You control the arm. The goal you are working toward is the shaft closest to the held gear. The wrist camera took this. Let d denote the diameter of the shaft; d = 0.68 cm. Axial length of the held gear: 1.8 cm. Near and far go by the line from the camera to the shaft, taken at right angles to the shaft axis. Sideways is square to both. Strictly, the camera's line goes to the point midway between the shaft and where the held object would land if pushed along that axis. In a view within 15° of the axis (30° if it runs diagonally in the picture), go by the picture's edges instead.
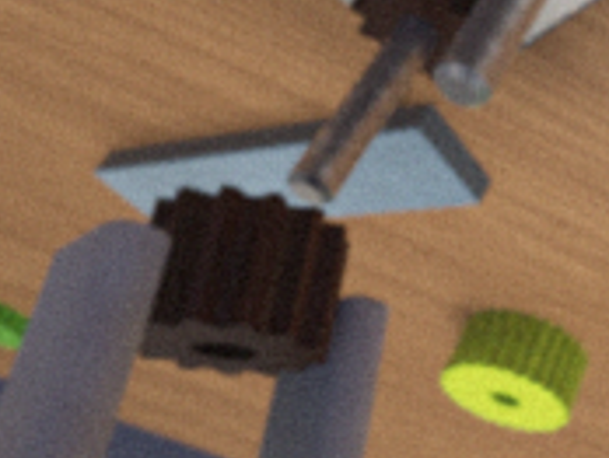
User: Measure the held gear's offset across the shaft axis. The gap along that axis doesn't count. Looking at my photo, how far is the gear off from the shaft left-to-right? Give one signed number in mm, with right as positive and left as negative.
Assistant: -3 mm
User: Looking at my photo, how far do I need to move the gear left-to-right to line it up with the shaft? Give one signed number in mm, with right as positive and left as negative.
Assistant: +3 mm
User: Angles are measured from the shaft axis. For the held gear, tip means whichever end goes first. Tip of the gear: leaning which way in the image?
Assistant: Left
